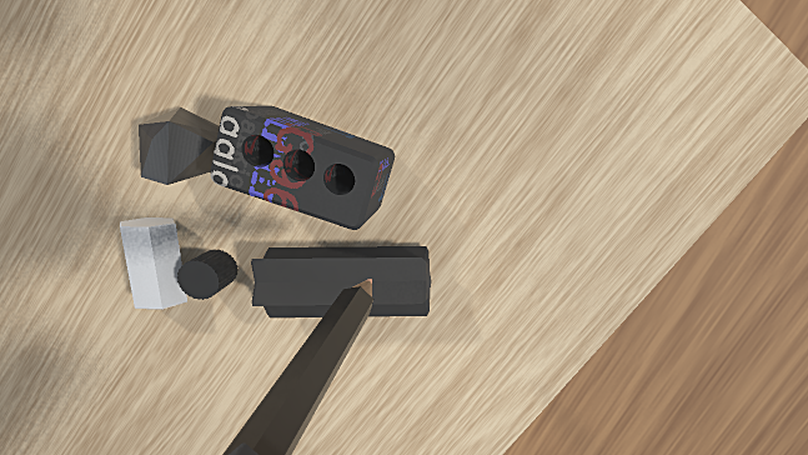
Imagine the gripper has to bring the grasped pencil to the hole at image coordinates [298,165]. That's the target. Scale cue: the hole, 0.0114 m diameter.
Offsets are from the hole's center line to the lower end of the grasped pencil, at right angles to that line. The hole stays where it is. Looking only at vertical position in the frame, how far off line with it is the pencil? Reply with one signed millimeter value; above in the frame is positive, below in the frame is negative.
-34.2 mm
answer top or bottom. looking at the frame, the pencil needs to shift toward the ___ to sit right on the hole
top
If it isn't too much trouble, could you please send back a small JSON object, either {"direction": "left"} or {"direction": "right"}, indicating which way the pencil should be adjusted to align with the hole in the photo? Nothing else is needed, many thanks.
{"direction": "left"}
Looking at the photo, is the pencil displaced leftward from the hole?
No
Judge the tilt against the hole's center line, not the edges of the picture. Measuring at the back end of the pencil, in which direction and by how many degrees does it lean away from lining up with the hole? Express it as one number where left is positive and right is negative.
+2°
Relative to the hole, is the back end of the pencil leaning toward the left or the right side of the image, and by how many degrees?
Toward the left side, 2 degrees
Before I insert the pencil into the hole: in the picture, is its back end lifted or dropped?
Dropped
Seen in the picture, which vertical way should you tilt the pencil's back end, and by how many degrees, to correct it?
Up, 4°
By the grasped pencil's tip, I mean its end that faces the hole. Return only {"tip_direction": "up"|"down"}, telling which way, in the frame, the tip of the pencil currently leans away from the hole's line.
{"tip_direction": "up"}
